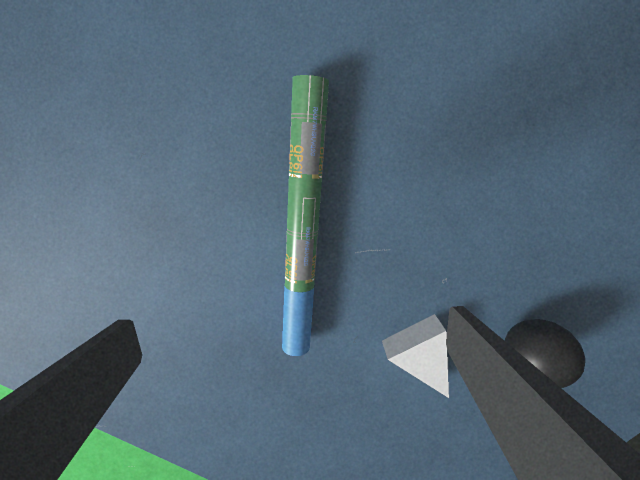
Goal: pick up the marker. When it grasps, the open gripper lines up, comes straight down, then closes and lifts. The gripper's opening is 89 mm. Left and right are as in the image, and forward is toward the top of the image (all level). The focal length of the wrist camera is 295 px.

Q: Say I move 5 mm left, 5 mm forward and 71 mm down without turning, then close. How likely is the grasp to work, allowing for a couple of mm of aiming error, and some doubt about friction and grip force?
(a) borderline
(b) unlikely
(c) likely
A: a

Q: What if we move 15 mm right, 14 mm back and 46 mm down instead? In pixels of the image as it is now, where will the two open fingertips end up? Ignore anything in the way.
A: (236, 299) and (433, 291)

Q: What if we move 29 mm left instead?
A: (36, 338) and (345, 326)

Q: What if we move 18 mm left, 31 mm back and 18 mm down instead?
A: (134, 379) and (370, 370)

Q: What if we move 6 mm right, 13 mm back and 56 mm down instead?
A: (222, 288) and (407, 281)

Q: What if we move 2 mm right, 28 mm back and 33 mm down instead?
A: (200, 344) and (409, 336)

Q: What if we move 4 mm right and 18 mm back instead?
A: (163, 388) and (453, 377)
